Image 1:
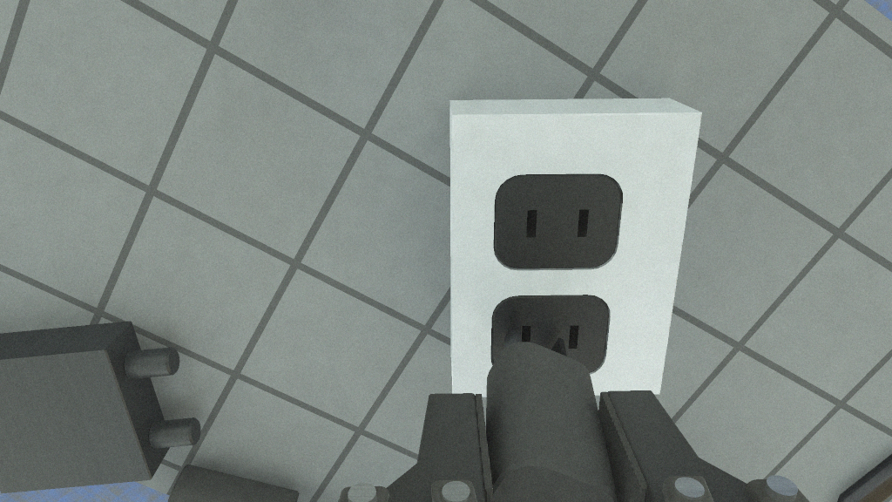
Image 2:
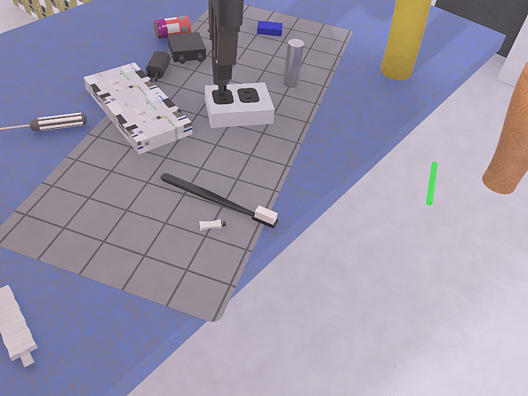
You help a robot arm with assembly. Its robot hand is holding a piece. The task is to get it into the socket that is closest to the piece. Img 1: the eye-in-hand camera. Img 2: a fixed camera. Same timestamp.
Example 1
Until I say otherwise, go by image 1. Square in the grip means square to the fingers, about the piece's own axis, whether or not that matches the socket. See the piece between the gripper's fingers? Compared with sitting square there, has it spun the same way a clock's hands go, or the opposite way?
It has spun the same way as a clock's hands, by 24°.
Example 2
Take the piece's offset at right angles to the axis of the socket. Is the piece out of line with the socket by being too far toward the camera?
Yes
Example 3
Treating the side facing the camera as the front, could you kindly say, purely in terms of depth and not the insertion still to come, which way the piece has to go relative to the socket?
Toward the back
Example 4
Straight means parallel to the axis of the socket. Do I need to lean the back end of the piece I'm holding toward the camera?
Yes.
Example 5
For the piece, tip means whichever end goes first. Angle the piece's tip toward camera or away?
away
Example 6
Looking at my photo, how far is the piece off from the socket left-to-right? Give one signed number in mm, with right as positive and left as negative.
-4.0 mm
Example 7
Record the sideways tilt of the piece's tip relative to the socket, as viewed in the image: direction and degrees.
Right, 6°
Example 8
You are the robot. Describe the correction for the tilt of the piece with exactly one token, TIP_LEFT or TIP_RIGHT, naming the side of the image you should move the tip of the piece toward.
TIP_LEFT
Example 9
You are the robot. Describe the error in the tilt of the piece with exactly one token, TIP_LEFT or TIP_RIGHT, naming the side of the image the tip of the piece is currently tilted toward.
TIP_RIGHT
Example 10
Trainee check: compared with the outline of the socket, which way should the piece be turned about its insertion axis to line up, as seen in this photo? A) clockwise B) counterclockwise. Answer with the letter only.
B
